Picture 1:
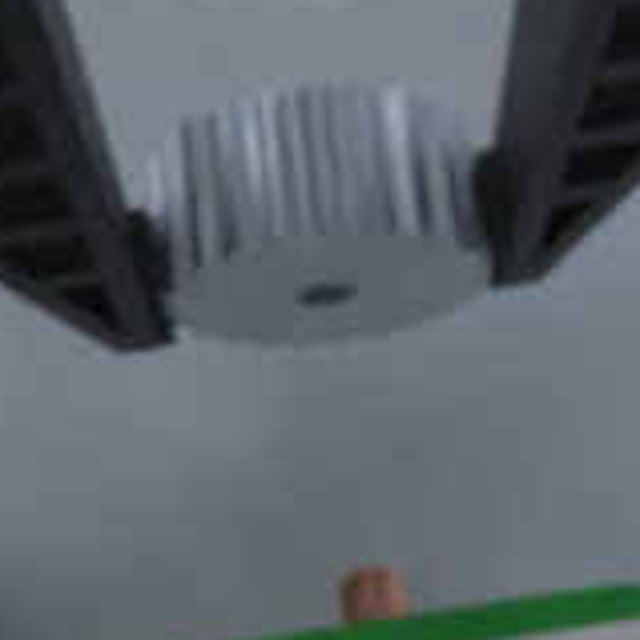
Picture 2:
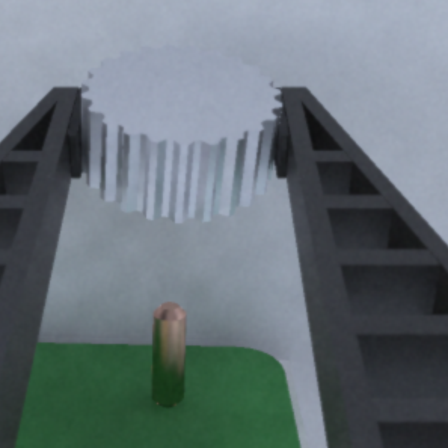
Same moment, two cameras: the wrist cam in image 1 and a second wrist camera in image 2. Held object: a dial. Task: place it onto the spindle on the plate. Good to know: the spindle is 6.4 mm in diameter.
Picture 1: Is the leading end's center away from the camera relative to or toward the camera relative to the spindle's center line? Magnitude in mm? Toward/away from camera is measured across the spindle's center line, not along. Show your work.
Picture 1: leading end at [326, 294], spindle at [367, 573]
Picture 2: leading end at [176, 162], spindle at [169, 305]
Let g be the gap along the axis, d the offset away from picture 1's camera, and s the offset to the right in picture 1
s ≈ 0.9 mm
In picture 1 it looks 29.0 mm out along the axis: 0.88 g - 0.47 d = 29.0
In picture 2 it looks 24.8 mm out along the axis: 0.9 g + 0.43 d - 0.03 s = 24.8
Solving: g = 30.1 mm, d = -5.3 mm
Answer: Toward, 5.3 mm

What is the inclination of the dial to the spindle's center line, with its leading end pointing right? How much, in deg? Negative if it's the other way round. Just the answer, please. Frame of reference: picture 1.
-3

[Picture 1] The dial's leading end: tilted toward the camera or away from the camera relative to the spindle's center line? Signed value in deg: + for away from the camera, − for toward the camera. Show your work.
Leading end at [326, 294]
10 mm back along its center line: [316, 204]
If it were straight, that would be at [313, 220]
The difference has a component of 19.1 px toward the camera
At about 6.25 px/mm, that's 19.1 / 6.25 = 3.1 mm
Its rear end leans asin(3.1 / 10) = 18° that way, so its leading end points away from the camera
Answer: +18

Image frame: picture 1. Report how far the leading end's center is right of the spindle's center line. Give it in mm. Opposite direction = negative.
+0.9
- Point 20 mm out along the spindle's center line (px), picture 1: [337, 403]
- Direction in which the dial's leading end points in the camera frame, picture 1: [0.12, 0.97, -0.20]
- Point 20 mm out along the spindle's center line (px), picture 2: [172, 206]
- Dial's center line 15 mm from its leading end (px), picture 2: [182, 90]
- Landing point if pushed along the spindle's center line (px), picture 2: [173, 318]
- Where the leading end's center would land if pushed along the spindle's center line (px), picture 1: [372, 545]

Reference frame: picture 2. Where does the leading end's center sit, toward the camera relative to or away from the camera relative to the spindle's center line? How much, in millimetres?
Toward, 5.3 mm

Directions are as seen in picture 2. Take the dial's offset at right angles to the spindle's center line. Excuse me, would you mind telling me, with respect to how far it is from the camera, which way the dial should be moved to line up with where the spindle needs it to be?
Farther from the camera
